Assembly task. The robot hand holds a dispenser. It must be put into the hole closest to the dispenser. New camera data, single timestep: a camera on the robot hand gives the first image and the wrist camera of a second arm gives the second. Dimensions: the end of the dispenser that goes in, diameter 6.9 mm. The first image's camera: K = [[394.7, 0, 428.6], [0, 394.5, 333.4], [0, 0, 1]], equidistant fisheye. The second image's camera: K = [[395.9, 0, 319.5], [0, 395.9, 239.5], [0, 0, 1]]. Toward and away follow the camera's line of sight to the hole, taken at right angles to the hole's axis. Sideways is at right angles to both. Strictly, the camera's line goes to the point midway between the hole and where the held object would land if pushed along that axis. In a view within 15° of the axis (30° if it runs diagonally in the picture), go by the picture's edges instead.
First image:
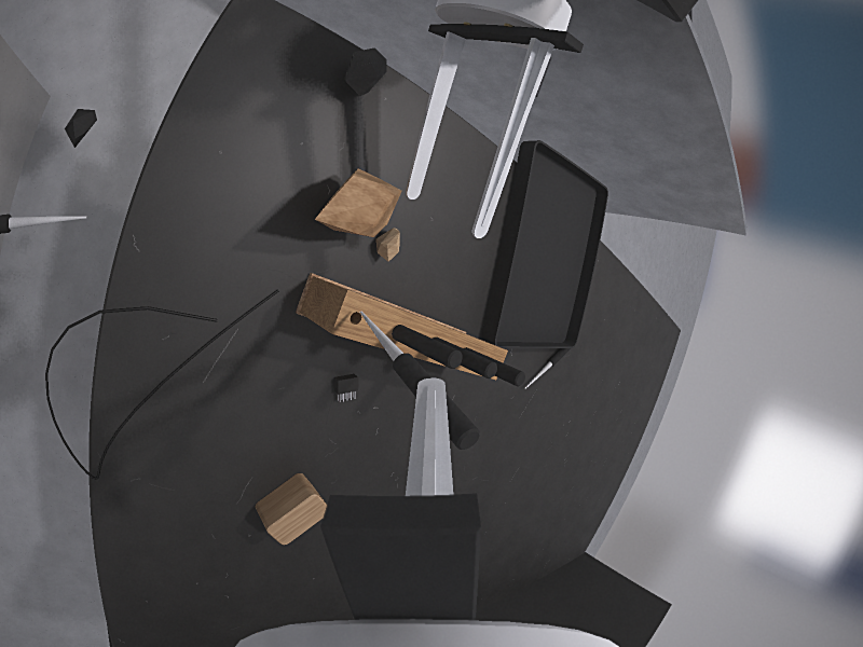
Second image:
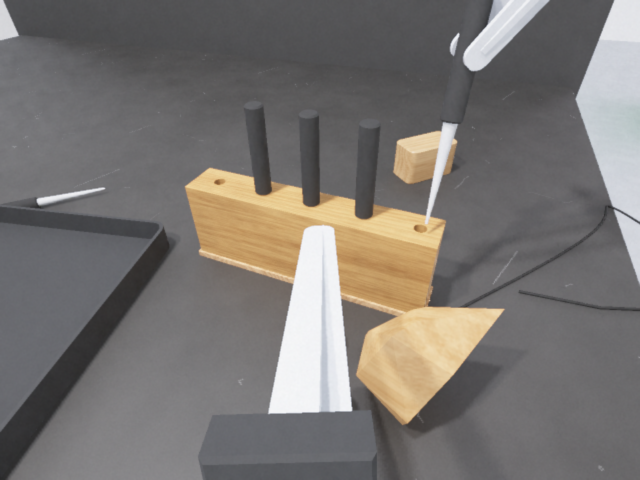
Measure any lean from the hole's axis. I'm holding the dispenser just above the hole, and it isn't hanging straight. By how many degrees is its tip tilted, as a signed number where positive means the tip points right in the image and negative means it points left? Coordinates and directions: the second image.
-2°

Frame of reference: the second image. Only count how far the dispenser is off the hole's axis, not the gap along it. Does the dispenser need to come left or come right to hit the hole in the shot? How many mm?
Left, 2.7 mm

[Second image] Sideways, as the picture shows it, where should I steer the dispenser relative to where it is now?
Further left

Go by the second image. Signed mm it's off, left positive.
-2.7 mm

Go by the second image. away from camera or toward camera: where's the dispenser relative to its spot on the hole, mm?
toward camera, 5.4 mm

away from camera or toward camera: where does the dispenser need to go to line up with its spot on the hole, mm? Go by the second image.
away from camera, 5.4 mm

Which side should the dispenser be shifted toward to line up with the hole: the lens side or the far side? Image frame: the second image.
the far side

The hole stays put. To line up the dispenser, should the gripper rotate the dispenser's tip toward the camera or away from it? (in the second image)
Rotate the tip 14° away from the camera.
